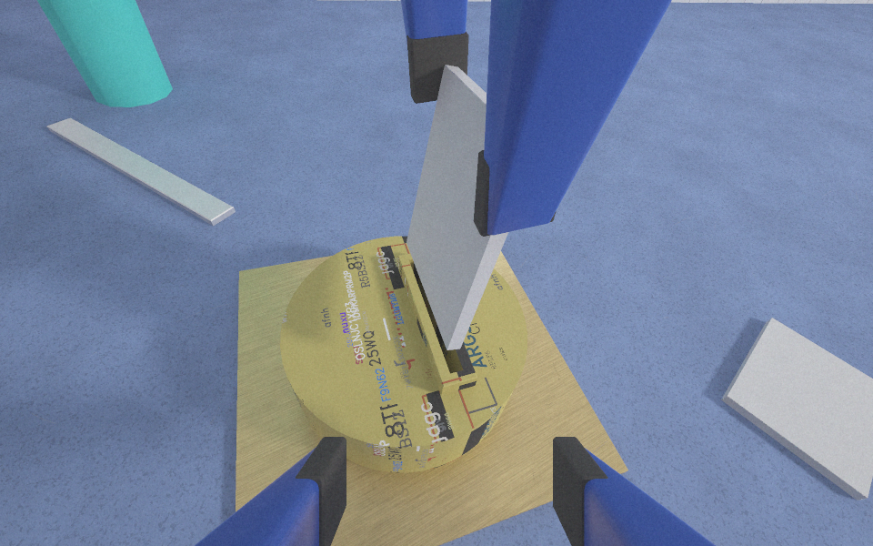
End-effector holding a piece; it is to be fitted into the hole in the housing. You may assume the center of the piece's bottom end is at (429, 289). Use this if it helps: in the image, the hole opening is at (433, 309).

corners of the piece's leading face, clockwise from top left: (406, 242), (416, 242), (460, 349), (446, 350)
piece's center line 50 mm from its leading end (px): (463, 173)
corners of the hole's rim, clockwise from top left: (408, 260), (419, 258), (463, 370), (450, 373)
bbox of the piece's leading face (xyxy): [406, 242, 460, 350]
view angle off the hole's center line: 36 degrees
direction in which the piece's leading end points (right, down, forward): [-0.23, 0.75, 0.62]
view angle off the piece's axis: 48 degrees
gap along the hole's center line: 14.8 mm
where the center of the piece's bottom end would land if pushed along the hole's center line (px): (427, 311)
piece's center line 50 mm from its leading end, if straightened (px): (440, 183)
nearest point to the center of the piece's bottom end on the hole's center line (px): (435, 287)
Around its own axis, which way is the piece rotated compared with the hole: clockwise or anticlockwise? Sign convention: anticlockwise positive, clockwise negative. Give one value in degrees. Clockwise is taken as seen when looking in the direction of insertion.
-2
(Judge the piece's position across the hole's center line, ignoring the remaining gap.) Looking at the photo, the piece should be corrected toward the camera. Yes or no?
No
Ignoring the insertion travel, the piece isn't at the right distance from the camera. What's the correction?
Move it farther from the camera.
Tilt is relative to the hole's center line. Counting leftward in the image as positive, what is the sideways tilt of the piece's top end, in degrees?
-8°
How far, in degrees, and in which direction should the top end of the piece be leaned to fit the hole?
8° to the left
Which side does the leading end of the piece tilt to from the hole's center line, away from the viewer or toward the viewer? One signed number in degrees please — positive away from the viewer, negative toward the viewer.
-9
